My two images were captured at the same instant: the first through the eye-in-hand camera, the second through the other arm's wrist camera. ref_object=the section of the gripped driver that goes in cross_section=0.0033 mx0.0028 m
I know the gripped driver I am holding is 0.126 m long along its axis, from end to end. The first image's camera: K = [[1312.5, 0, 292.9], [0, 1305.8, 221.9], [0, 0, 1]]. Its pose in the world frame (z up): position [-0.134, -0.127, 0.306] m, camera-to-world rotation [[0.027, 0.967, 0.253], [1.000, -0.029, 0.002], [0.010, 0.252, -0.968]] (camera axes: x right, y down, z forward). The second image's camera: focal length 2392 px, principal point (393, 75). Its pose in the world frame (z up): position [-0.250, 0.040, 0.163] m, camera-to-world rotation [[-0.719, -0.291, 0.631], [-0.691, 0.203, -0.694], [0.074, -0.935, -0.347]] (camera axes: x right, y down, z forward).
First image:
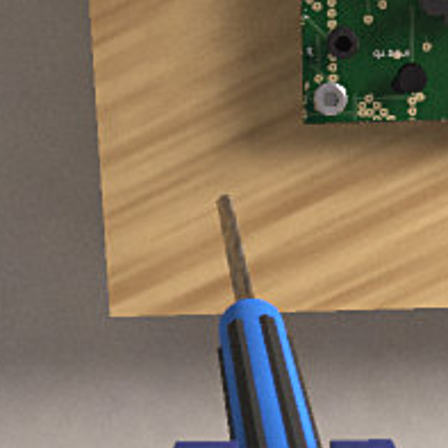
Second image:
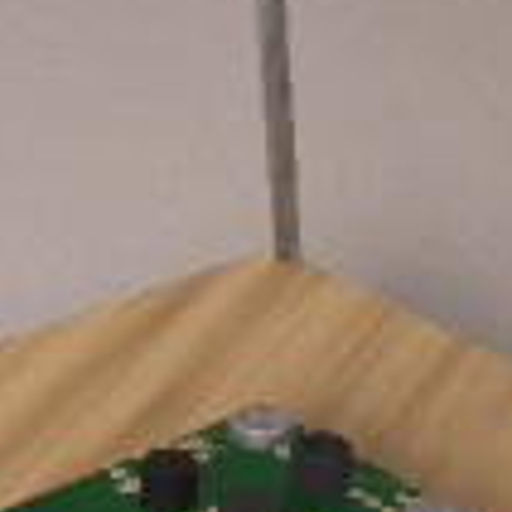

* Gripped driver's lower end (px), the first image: (224, 201)
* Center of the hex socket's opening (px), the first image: (343, 44)
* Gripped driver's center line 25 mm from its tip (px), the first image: (232, 241)
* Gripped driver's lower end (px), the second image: (288, 259)
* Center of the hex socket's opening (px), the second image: (322, 444)
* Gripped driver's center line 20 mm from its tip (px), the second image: (277, 101)
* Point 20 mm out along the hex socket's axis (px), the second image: (335, 265)
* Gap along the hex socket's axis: 2 mm
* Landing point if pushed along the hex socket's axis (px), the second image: (287, 274)
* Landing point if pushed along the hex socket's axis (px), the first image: (224, 199)

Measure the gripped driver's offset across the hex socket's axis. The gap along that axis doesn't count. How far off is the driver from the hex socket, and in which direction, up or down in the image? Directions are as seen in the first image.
32 mm down

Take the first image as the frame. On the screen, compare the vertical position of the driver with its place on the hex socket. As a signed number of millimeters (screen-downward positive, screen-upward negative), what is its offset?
+32 mm

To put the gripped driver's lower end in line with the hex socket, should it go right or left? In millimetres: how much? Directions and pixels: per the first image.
24 mm right

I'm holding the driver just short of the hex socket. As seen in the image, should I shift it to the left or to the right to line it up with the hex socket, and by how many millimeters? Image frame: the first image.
To the right, 24 mm

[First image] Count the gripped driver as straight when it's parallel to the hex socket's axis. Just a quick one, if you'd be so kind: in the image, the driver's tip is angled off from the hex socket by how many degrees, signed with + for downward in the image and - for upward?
-4°

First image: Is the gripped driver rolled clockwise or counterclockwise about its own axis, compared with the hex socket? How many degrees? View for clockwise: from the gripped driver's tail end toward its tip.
Can't tell exactly from this view: somewhere between 16° clockwise and 16° counterclockwise. I'd look again from closer, or from another side.
